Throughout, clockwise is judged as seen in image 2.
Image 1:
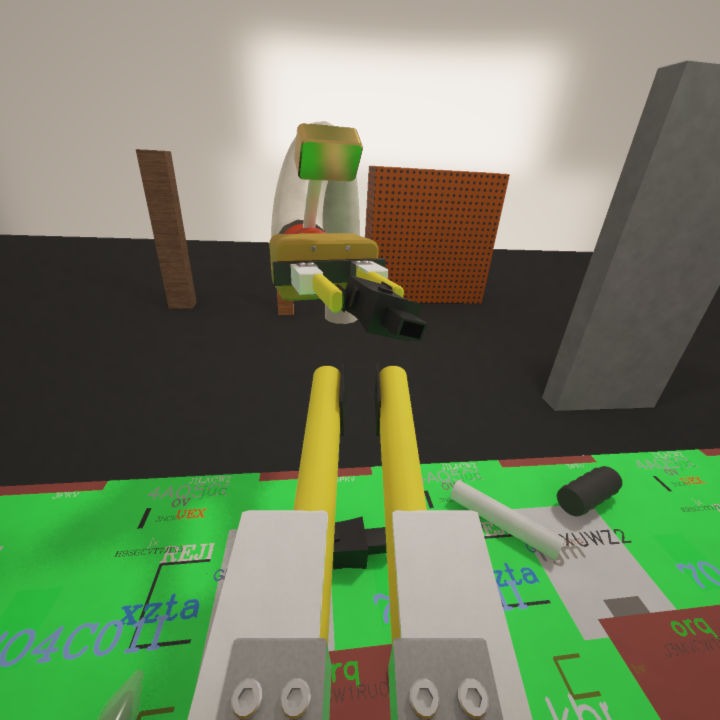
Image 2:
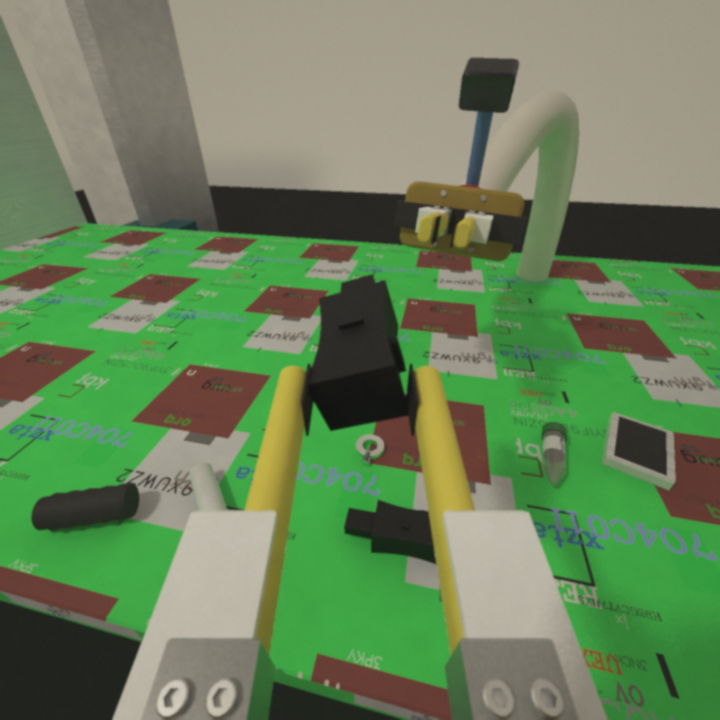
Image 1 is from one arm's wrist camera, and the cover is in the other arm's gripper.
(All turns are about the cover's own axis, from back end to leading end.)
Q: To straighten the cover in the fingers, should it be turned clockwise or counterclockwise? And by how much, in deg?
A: 17.1 degrees clockwise

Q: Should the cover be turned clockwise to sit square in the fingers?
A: Yes
